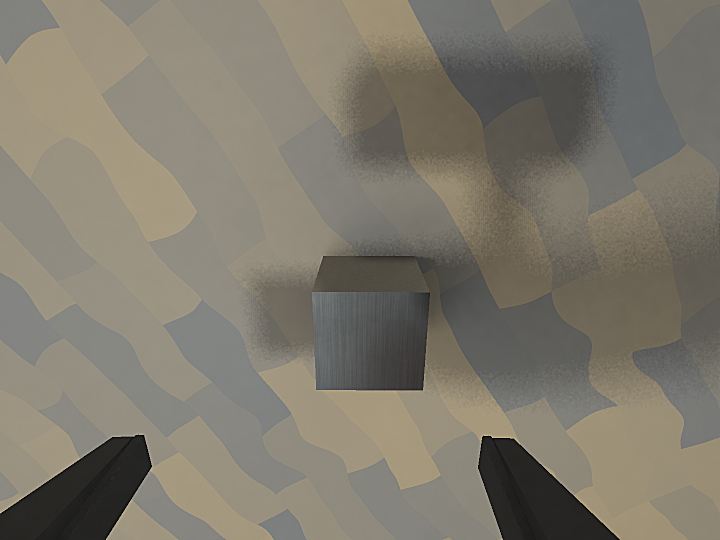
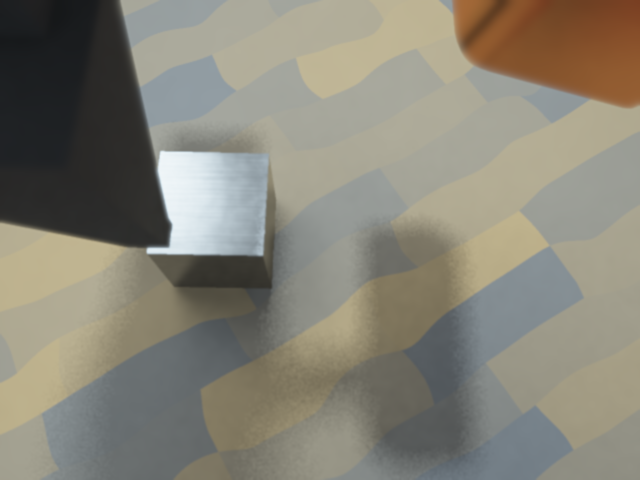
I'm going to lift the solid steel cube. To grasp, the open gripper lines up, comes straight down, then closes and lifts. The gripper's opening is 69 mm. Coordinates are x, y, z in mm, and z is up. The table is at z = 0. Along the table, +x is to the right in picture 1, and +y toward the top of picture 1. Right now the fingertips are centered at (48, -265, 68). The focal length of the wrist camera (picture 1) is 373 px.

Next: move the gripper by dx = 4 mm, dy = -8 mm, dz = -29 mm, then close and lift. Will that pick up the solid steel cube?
No

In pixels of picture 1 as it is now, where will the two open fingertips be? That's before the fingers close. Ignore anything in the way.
(222, 389) and (460, 390)

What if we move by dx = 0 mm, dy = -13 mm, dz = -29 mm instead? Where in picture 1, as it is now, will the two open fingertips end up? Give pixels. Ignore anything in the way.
(210, 406) and (445, 407)

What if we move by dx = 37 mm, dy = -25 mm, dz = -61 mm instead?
(342, 376) and (521, 377)
